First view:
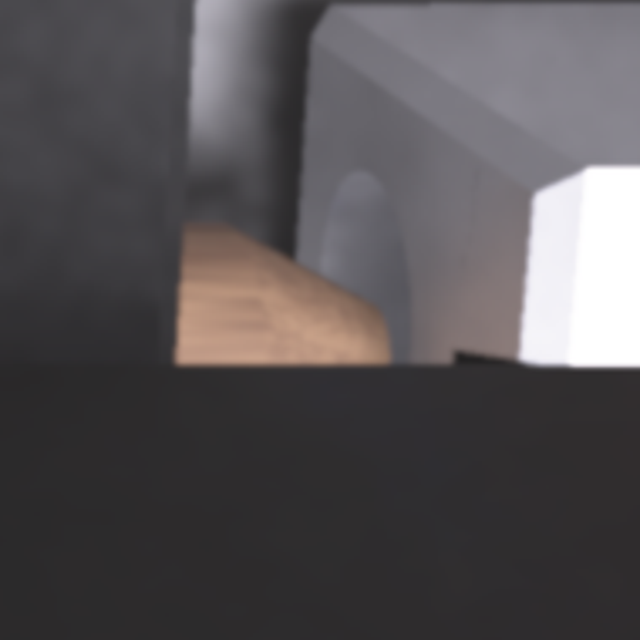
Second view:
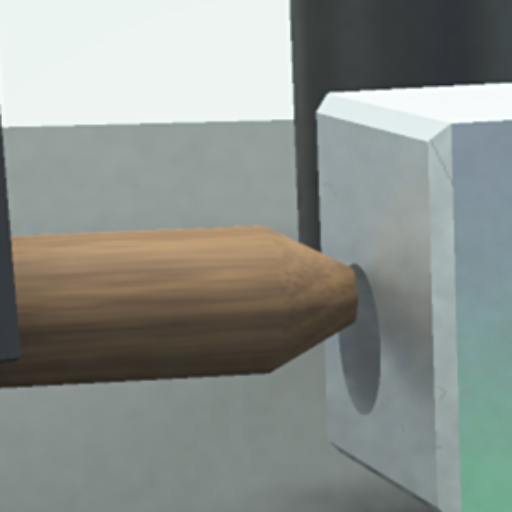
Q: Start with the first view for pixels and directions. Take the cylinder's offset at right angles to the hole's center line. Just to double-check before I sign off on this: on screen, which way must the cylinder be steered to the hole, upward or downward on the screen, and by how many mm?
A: Upward, 3.5 mm
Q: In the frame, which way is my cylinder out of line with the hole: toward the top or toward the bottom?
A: bottom
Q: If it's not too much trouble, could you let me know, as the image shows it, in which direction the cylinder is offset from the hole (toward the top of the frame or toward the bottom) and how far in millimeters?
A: Toward the bottom of the frame, 3.5 mm
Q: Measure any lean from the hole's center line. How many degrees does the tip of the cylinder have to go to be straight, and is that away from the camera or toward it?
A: 1.5°, toward the camera
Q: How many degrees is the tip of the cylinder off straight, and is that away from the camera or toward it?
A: 1.5°, away from the camera
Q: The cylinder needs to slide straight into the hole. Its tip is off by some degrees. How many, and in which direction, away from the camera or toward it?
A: 1.5 degrees, away from the camera.
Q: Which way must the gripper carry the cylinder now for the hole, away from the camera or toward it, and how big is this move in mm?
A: Away from the camera, 4.4 mm.
